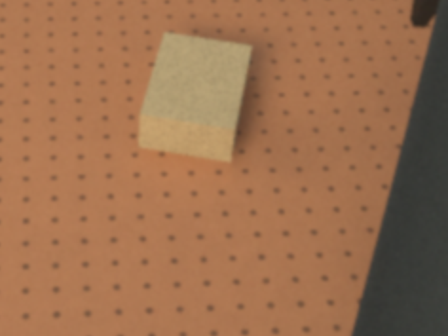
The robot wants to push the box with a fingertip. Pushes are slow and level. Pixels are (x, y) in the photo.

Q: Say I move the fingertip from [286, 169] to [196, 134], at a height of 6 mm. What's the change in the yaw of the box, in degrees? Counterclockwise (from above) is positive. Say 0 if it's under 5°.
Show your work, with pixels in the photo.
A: In the photo, it goes mostly left.
The center of mass is at [196, 95]. Projected to the push's height, it's at [195, 103].
The push's line passes below the center of mass.
Pushing left, below the center of mass, turns it clockwise.
Answer: -26
